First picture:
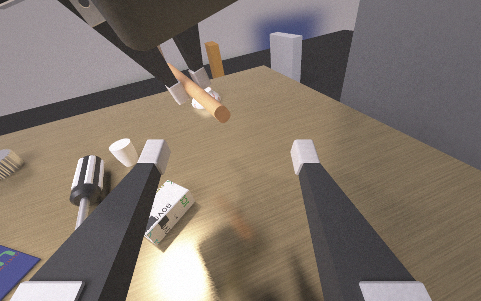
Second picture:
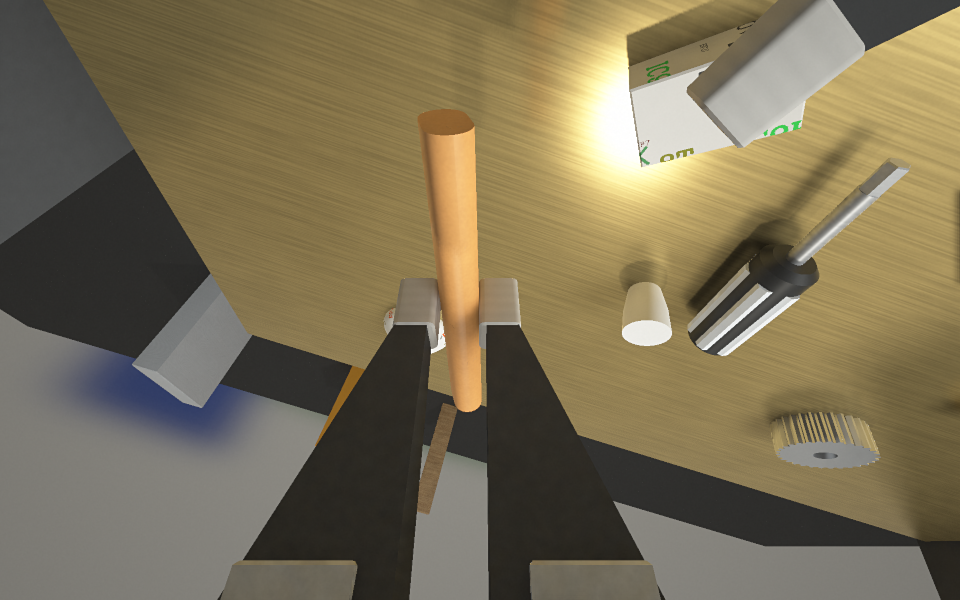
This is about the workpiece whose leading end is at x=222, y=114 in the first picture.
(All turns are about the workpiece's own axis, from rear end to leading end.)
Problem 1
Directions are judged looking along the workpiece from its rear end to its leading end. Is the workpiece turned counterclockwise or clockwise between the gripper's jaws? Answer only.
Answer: clockwise
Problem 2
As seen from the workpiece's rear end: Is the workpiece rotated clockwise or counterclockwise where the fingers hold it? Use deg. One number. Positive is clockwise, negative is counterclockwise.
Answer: 15
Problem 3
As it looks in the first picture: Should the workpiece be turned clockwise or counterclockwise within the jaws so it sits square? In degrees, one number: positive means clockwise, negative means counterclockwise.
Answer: 15
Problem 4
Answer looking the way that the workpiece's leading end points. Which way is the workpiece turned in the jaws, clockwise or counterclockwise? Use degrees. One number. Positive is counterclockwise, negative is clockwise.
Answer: -15
